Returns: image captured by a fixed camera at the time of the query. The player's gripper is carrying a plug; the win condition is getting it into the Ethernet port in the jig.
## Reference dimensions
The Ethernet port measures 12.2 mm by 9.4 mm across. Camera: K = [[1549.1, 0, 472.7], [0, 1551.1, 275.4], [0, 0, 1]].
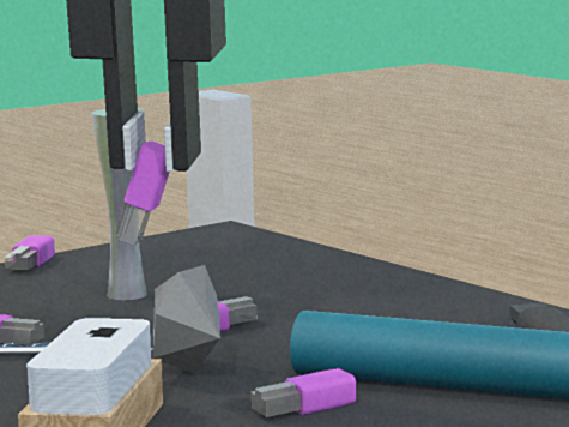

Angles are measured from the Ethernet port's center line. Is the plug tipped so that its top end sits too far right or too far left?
right
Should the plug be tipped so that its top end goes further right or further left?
left
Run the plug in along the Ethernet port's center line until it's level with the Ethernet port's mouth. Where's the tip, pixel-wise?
(133, 304)
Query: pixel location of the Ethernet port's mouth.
(105, 332)
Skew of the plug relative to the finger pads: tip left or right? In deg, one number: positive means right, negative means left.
-19
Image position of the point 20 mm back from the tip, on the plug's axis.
(145, 191)
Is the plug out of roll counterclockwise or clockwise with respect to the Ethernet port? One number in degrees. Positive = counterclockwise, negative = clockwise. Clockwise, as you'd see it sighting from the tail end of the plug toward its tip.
1
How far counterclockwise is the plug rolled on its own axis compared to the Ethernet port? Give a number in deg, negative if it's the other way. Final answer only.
1
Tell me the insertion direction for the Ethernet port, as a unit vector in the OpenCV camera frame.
[-0.01, 0.97, 0.25]
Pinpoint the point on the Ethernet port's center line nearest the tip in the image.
(101, 263)
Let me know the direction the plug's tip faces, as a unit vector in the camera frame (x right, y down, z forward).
[-0.34, 0.91, 0.24]
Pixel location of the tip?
(130, 239)
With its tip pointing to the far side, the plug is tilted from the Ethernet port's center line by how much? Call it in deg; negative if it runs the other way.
5
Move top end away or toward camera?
away
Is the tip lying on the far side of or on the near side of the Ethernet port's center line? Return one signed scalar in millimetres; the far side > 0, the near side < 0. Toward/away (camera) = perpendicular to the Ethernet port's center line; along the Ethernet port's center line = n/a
36.1
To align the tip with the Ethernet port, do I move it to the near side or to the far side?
Near side
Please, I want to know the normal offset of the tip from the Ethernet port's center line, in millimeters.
37.7
